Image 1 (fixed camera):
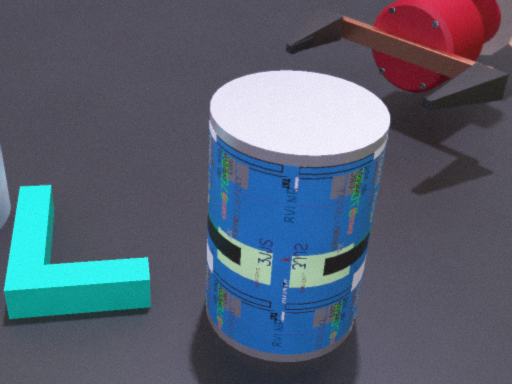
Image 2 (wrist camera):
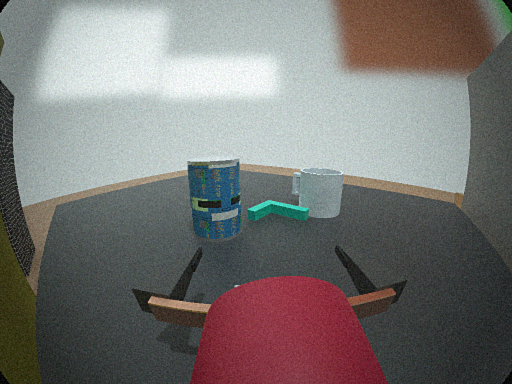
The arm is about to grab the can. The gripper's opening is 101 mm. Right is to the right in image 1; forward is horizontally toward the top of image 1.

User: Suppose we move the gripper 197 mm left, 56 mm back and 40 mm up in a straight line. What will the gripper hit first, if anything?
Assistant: Nothing
